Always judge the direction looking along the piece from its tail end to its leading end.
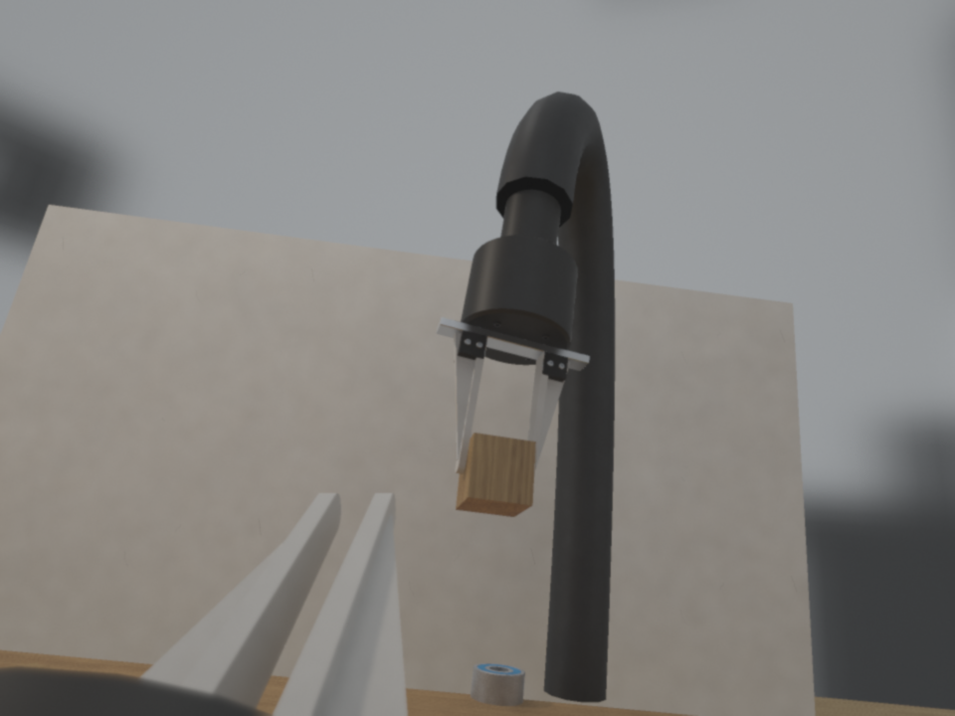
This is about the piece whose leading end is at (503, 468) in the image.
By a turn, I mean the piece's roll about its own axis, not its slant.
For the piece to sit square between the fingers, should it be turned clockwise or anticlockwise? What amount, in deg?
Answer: 4° anticlockwise

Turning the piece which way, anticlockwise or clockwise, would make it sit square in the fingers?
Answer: Anticlockwise
